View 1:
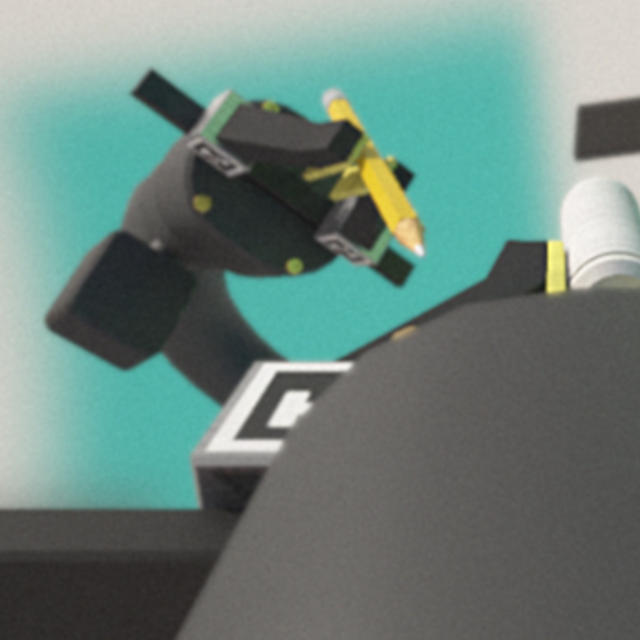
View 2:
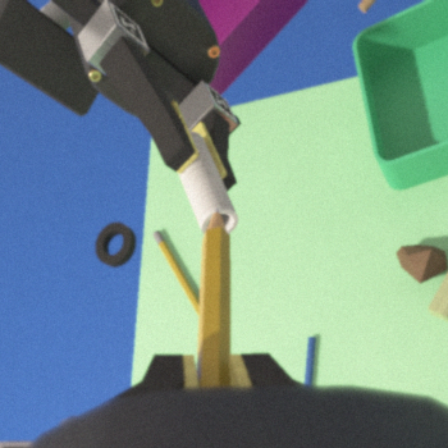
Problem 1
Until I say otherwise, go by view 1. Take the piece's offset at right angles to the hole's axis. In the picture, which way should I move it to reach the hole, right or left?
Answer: right
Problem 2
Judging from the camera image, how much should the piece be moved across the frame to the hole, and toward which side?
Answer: 31.1 mm toward the right
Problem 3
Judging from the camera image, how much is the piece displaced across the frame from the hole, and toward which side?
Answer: 31.1 mm toward the left
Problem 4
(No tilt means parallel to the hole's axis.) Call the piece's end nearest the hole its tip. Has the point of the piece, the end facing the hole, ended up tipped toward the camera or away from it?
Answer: Away from it
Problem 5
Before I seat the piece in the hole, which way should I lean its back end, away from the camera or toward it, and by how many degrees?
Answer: Away from the camera, by 2 degrees.
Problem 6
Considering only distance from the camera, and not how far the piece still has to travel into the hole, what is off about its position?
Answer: It is too far from the camera
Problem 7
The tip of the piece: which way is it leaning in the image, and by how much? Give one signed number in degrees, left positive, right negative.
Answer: -21°
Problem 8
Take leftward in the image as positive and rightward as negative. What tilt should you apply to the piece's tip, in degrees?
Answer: 21°
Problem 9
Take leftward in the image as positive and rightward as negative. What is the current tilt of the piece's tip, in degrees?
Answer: -21°
